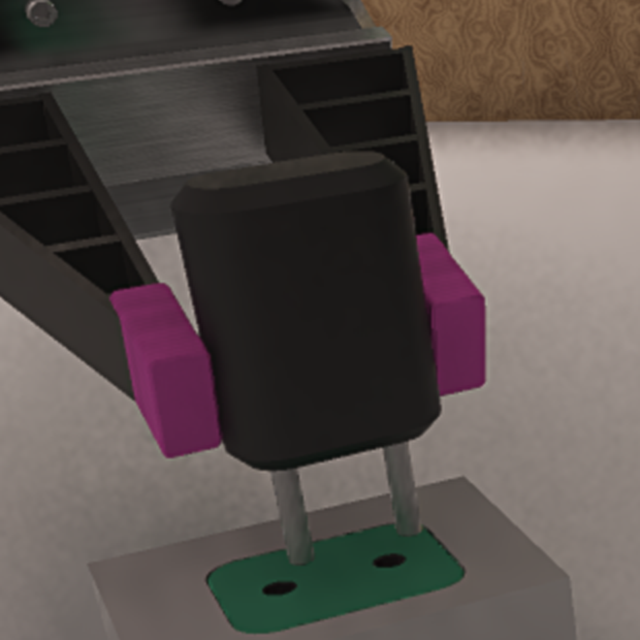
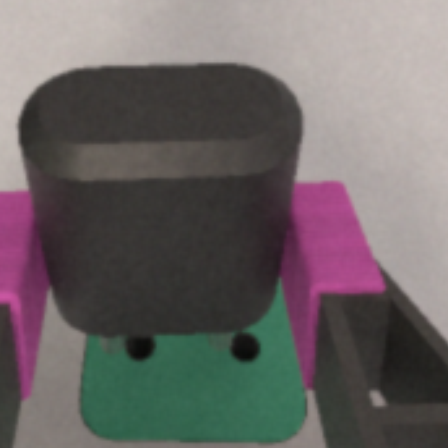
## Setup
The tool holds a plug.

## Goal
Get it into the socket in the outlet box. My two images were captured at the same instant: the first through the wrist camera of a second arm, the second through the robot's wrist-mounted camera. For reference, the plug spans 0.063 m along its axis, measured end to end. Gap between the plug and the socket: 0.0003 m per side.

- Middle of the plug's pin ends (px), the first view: (356, 547)
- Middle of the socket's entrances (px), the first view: (335, 574)
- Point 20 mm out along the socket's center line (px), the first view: (313, 464)
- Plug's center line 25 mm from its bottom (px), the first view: (331, 407)
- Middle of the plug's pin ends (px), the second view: (166, 341)
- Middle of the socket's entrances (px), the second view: (192, 346)
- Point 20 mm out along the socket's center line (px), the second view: (193, 289)
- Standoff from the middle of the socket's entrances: 4 mm
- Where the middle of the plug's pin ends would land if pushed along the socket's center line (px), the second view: (166, 350)
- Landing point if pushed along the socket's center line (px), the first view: (360, 565)
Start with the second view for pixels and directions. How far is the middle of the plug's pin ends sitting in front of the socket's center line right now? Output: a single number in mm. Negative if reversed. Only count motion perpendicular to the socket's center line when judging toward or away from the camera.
+1
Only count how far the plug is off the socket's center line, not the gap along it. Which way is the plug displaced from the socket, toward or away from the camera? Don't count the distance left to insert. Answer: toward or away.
toward
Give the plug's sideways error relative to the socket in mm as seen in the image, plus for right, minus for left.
-5 mm
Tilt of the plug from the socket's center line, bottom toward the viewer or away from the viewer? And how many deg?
0°
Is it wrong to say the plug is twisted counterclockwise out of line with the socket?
No
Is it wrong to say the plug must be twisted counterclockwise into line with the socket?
Yes
